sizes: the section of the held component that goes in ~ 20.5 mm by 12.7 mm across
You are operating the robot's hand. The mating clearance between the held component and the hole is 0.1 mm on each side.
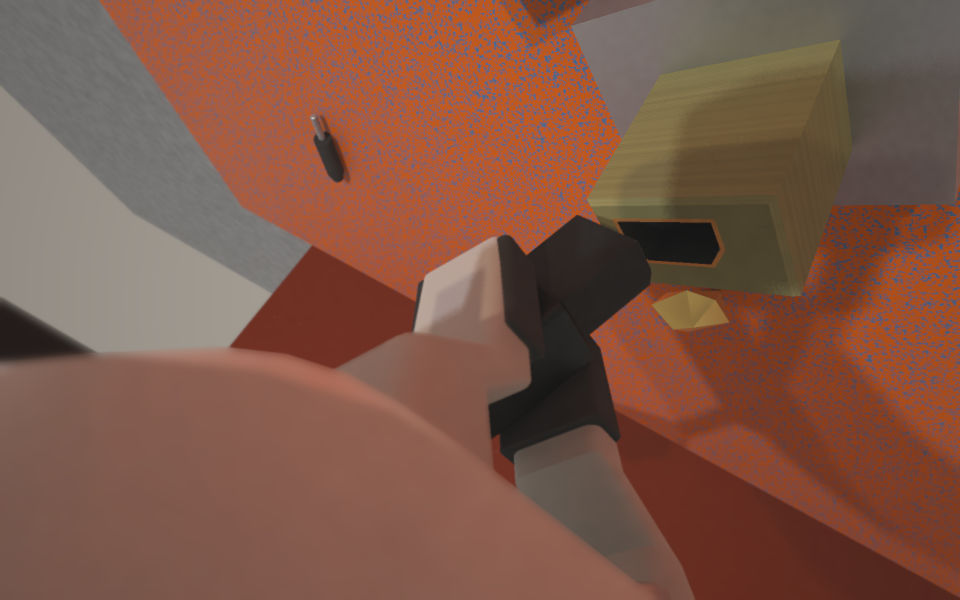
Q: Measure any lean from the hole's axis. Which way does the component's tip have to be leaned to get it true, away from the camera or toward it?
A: Away

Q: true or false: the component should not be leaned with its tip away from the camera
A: false

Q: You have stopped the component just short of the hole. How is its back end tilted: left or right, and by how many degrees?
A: Left, 22.3°

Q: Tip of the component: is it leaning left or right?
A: Right.

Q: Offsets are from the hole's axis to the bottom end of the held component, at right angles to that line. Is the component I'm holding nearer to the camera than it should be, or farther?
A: It's nearer than it should be.

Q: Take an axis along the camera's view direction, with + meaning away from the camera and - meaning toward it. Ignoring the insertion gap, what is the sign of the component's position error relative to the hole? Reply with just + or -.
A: -

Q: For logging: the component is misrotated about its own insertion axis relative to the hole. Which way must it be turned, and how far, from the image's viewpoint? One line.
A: clockwise 4.9 degrees

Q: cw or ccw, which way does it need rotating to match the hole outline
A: cw

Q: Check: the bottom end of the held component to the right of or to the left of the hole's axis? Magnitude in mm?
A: 8.9 mm left

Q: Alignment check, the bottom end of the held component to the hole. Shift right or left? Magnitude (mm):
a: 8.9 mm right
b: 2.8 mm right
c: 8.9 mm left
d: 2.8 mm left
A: a
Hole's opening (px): [670, 242]
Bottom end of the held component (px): [617, 249]
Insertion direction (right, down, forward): [0.50, -0.79, 0.36]
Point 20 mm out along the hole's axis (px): [633, 316]
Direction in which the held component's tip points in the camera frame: [0.78, -0.63, 0.07]
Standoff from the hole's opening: 11.0 mm
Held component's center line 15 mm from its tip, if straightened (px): [586, 308]
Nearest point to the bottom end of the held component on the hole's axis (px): [650, 282]
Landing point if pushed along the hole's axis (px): [638, 210]
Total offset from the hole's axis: 10.6 mm
